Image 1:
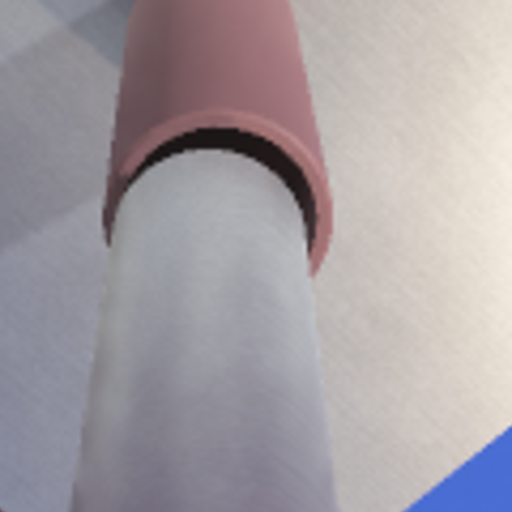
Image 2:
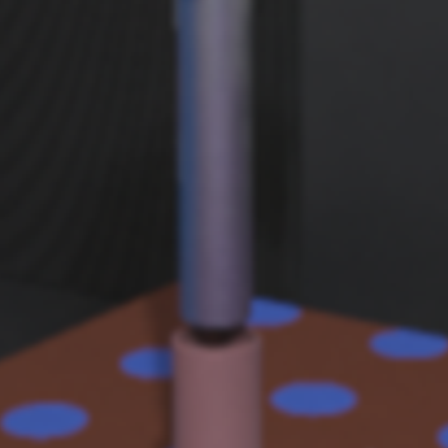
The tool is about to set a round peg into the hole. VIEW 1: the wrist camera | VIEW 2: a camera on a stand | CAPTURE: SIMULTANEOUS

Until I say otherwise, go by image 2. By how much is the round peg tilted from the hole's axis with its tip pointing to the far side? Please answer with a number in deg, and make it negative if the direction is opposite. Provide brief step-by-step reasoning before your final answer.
If it were straight, the round peg would be seen about 71° from end-on
It's seen about 71° from end-on
Its rear end leans 71 - 71 = 0°
Final answer: 0
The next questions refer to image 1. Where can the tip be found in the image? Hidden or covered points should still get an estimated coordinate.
(208, 233)
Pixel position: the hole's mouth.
(217, 221)
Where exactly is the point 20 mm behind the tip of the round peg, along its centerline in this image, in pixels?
(207, 328)
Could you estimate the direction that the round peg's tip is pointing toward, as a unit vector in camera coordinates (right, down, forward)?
[0.05, -0.36, 0.93]
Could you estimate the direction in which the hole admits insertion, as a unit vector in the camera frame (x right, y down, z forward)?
[0.03, -0.36, 0.93]
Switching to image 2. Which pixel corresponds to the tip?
(217, 322)
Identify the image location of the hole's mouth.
(215, 336)
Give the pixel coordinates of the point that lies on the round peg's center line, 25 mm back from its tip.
(216, 213)
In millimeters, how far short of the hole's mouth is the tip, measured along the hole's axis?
3.0 mm
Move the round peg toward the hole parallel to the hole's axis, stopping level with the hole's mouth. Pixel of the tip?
(217, 335)
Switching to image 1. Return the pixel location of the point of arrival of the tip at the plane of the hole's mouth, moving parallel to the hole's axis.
(208, 221)
